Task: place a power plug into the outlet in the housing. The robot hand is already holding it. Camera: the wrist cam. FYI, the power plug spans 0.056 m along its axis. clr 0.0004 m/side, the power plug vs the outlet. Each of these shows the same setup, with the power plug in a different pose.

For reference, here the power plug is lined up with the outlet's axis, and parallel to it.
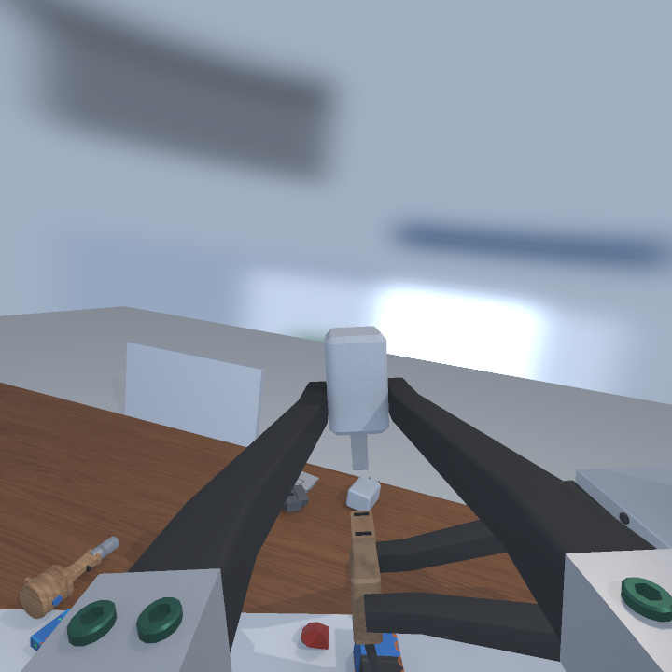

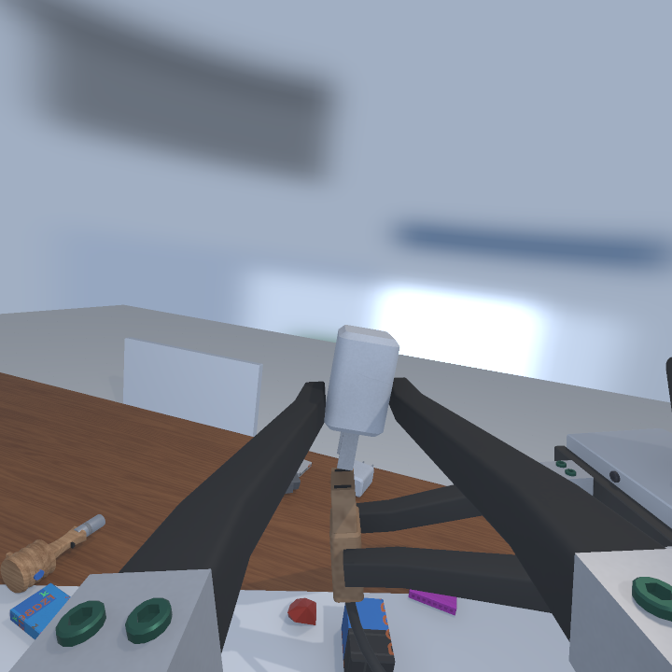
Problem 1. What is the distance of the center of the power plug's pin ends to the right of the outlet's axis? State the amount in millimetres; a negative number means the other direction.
1.1
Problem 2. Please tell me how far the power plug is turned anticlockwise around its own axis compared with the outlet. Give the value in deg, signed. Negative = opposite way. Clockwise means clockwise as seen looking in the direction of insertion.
0
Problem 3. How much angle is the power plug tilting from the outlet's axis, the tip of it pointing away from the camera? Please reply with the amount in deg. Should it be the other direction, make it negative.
-1
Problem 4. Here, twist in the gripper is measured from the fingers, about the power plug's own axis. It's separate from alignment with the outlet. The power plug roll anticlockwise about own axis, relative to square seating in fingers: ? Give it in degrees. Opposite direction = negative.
0
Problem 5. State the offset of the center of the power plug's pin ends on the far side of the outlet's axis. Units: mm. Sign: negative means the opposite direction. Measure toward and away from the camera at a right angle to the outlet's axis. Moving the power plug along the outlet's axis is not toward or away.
1.5
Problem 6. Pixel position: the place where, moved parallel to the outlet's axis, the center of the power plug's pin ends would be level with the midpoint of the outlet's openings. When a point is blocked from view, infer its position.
(345, 476)
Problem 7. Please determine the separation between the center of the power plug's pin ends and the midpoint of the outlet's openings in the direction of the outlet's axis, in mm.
6.5

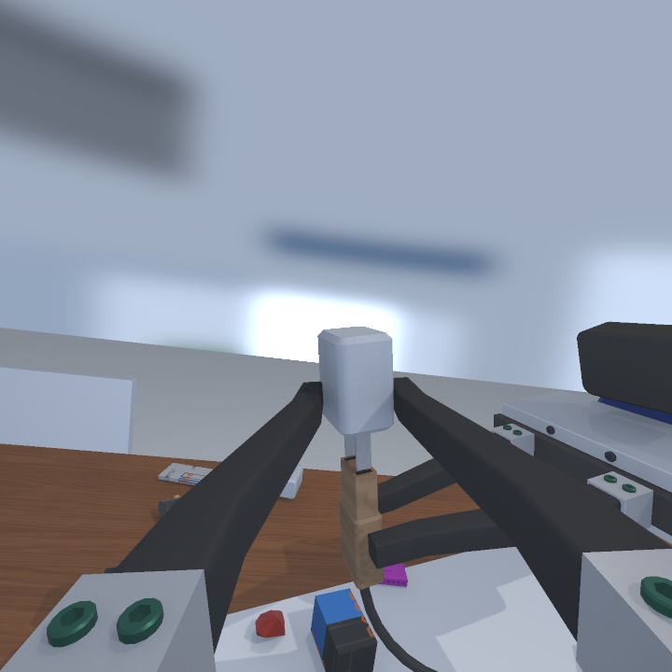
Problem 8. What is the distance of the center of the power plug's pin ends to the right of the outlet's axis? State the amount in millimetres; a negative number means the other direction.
0.0
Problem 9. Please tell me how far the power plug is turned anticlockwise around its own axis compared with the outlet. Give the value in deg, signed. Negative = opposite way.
0
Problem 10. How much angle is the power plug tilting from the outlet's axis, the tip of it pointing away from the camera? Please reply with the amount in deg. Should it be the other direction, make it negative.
0
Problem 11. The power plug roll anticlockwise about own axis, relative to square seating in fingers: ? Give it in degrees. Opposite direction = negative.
19
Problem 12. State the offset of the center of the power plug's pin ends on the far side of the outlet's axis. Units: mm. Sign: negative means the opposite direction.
0.1
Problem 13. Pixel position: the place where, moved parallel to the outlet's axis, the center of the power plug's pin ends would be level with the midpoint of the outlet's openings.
(357, 464)
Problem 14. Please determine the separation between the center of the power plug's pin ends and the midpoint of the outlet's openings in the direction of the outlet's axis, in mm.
1.2

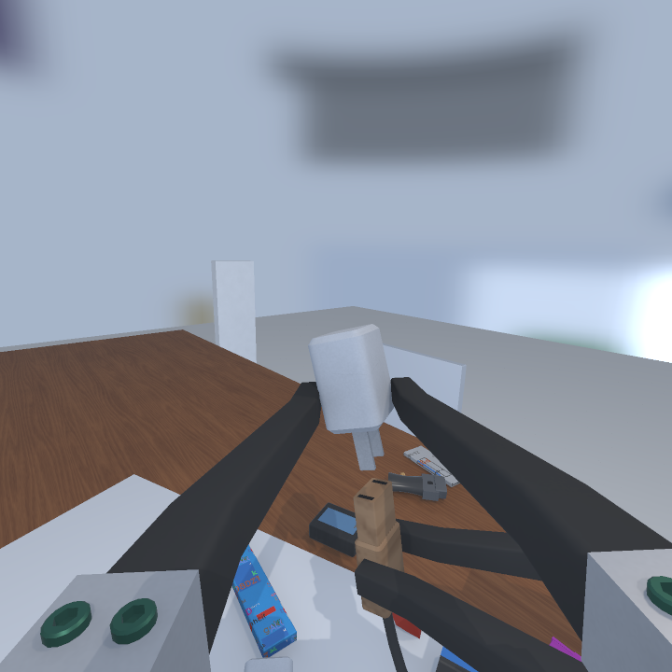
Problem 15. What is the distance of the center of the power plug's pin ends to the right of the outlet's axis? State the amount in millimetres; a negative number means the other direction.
1.2
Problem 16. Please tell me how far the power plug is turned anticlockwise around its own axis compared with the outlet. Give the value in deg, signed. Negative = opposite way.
11
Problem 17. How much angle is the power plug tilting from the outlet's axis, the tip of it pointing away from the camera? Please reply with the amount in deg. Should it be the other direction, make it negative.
-3
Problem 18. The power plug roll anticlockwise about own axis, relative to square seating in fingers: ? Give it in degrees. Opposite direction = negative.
-22
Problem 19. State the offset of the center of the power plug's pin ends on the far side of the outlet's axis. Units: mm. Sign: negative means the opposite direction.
-2.0
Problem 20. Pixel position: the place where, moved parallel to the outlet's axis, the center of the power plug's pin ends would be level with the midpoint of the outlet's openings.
(376, 491)
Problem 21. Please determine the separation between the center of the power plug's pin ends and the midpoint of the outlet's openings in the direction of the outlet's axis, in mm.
12.8

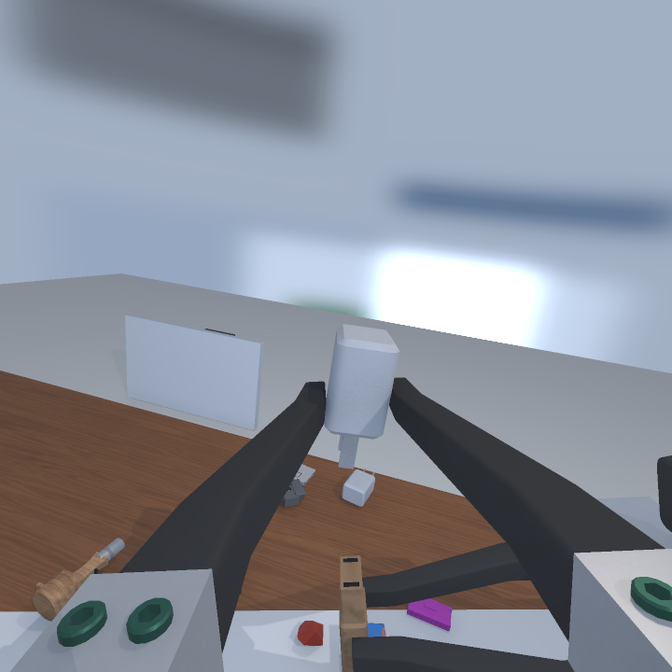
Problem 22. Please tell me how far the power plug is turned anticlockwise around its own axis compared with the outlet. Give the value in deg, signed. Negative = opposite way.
0
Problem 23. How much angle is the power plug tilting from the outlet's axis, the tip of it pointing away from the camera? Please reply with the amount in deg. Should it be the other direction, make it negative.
0
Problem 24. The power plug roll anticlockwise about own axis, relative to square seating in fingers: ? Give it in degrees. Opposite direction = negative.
0
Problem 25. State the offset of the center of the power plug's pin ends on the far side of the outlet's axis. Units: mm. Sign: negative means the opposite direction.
4.3
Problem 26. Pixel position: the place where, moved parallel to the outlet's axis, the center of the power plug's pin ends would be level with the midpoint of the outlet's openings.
(350, 563)
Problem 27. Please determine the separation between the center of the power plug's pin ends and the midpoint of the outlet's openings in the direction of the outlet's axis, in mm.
55.6

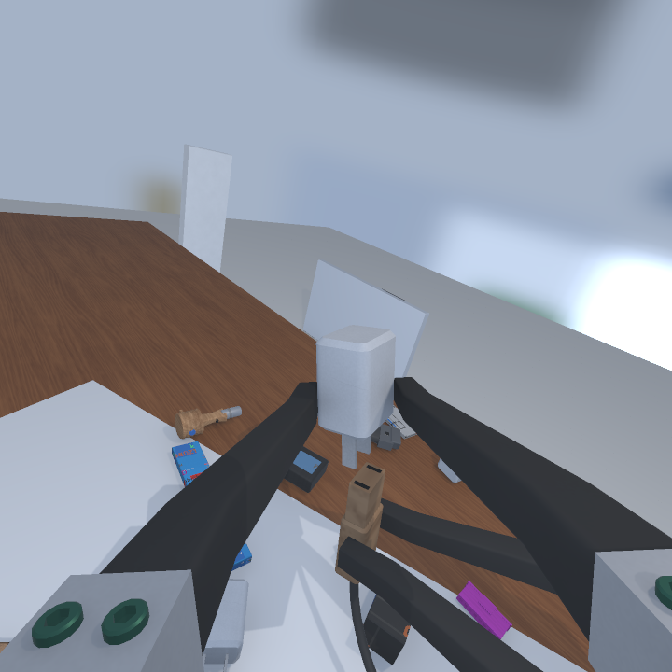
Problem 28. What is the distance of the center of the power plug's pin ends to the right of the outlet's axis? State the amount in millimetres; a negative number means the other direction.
-5.9
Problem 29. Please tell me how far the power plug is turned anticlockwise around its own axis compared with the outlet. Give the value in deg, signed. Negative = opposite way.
-2
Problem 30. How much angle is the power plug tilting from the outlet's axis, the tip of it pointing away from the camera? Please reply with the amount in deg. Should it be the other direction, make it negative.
-3
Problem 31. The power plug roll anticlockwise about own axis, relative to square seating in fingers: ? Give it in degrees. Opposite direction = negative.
-32
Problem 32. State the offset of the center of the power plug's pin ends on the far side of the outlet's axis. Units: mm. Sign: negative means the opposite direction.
0.2
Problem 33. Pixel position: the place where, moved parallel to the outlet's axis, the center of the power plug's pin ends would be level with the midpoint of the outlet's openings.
(354, 473)
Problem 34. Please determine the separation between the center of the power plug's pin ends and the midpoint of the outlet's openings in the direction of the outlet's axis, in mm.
7.7

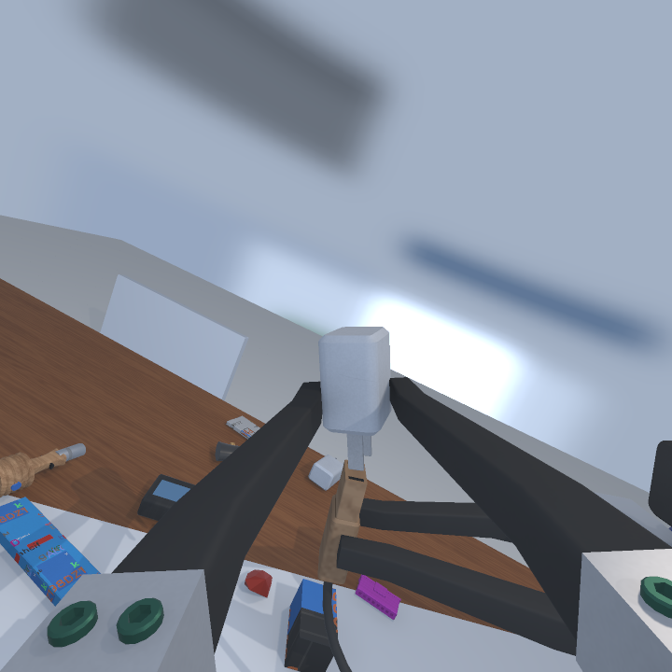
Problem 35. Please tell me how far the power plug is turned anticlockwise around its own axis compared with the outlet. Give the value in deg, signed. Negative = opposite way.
-19
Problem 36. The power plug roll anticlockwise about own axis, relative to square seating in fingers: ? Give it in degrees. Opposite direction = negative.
-19
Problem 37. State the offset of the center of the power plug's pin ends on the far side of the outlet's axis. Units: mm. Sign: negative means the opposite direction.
-10.2
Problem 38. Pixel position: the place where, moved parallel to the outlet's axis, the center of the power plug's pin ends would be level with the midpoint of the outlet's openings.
(355, 483)
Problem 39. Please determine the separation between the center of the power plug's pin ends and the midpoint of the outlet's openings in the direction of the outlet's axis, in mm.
10.2

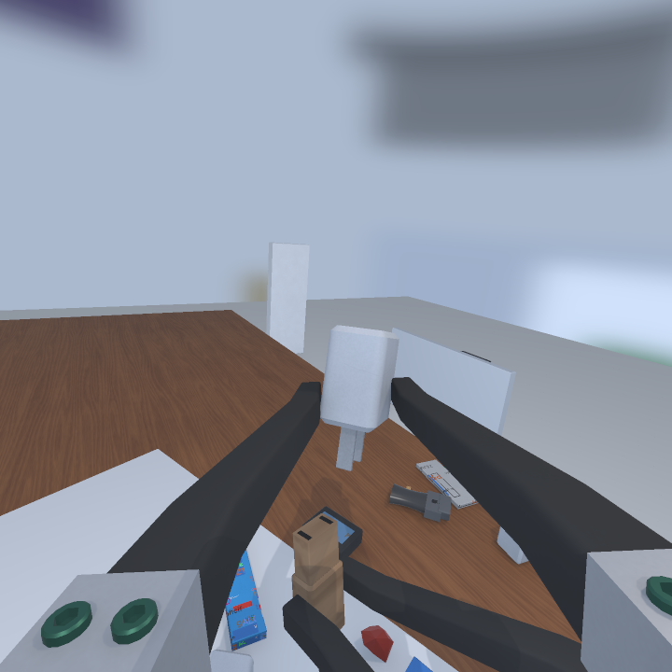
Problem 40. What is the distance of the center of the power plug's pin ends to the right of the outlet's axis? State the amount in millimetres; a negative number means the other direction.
14.9
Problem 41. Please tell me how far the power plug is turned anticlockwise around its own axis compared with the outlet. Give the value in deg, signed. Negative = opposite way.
21
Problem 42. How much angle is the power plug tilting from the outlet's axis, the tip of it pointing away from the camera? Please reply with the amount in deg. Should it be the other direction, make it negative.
-7
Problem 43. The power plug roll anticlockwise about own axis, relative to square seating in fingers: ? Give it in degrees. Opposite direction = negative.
-20
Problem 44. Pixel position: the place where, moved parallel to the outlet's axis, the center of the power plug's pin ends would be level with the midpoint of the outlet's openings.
(350, 525)
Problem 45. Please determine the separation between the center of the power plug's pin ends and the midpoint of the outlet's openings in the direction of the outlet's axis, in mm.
27.5
